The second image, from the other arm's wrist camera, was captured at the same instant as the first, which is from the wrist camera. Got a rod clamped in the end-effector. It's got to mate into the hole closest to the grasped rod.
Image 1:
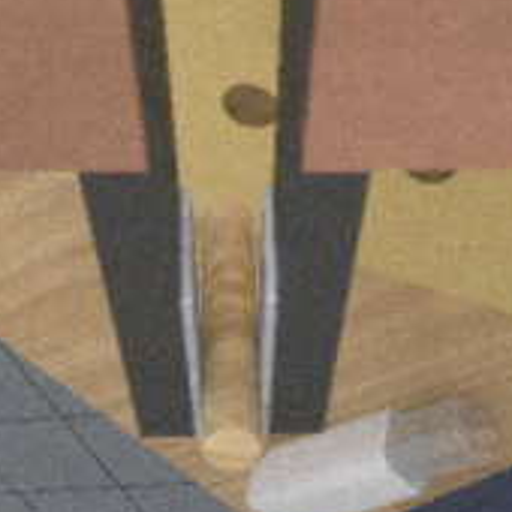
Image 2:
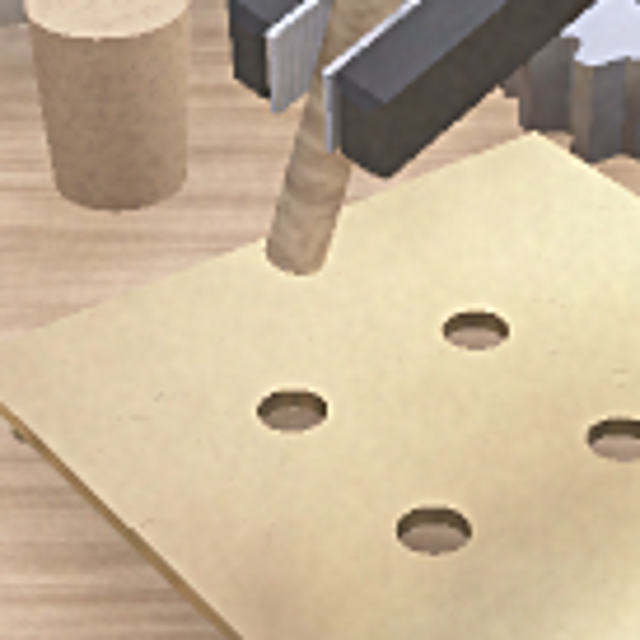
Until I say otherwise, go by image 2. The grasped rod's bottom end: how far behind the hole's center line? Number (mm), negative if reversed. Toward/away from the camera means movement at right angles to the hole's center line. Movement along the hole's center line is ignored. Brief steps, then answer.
Image 2: tip at (294, 258), hole at (292, 410)
Image 1: tip at (227, 217), hole at (250, 106)
Let g be the gap along the axis, d the offset away from image 2's camera, and s the offset to the right in image 2
s ≈ 0.7 mm
In image 2 it looks 15.4 mm out along the axis: 0.8 g + 0.6 d = 15.4
In image 1 it looks 13.5 mm out along the axis: 0.69 g - 0.41 d - 0.59 s = 13.5
Solving: g = 19.8 mm, d = -0.7 mm
So: -0.7
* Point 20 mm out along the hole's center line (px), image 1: (219, 218)
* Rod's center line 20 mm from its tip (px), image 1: (229, 333)
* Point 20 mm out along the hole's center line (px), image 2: (287, 252)
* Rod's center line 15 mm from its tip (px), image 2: (329, 137)
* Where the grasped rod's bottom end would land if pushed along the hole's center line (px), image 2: (298, 413)
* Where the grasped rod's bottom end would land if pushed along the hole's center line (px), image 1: (257, 106)

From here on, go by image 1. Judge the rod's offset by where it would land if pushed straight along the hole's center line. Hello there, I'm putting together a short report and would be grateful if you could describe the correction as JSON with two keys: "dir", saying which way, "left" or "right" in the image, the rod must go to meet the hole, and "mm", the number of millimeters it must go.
{"dir": "left", "mm": 0.9}

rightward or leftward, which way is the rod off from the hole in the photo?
rightward

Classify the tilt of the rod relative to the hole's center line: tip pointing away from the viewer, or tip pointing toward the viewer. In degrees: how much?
11° away
